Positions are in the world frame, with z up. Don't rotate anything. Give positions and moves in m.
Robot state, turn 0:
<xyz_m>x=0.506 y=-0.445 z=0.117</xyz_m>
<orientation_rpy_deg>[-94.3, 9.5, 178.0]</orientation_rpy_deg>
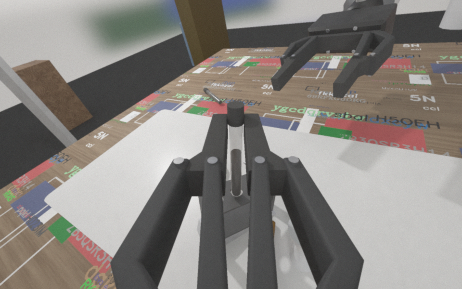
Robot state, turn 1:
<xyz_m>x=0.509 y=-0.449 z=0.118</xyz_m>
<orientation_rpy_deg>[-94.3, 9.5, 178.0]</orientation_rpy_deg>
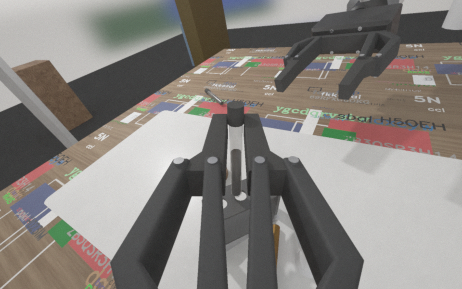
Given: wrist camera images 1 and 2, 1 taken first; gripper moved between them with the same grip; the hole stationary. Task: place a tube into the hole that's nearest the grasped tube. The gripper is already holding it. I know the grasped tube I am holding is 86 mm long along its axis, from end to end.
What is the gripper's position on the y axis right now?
-0.449 m
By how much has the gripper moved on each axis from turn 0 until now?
x=0.003 y=-0.004 z=0.001
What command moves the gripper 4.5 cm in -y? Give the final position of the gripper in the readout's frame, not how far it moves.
x=0.509 y=-0.494 z=0.118
